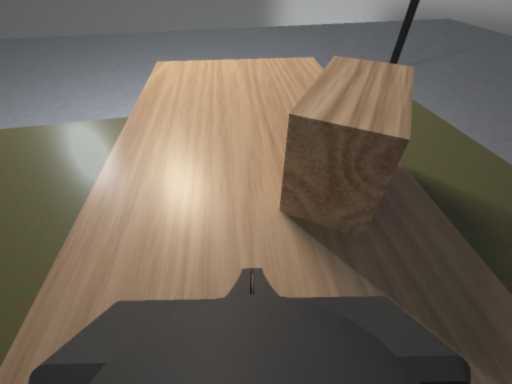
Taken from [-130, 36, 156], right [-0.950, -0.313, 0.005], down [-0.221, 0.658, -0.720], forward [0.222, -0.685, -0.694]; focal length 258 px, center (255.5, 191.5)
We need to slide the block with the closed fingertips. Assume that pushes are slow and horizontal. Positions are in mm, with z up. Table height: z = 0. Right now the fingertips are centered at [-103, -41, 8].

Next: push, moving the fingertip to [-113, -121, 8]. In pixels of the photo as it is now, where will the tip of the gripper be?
[294, 191]

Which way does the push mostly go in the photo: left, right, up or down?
up

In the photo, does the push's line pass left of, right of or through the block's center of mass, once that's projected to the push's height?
Left of it

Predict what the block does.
It slides, and turns clockwise by about 5° (seen from above).
